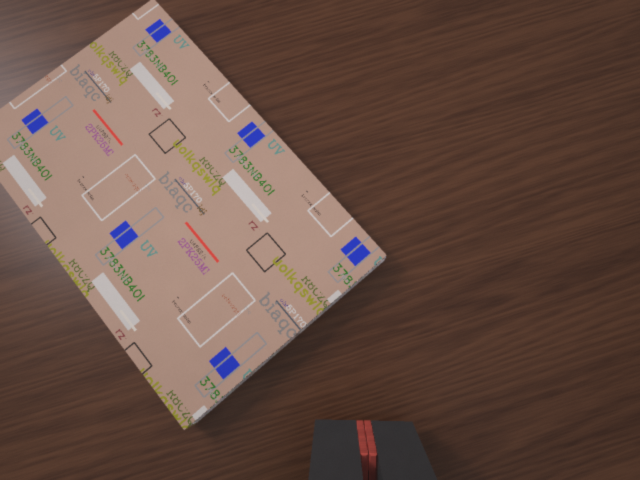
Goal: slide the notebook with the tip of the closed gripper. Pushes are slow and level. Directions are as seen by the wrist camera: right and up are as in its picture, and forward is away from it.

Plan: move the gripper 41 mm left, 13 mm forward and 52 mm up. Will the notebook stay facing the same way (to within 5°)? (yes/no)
yes

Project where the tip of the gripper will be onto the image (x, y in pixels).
(243, 295)
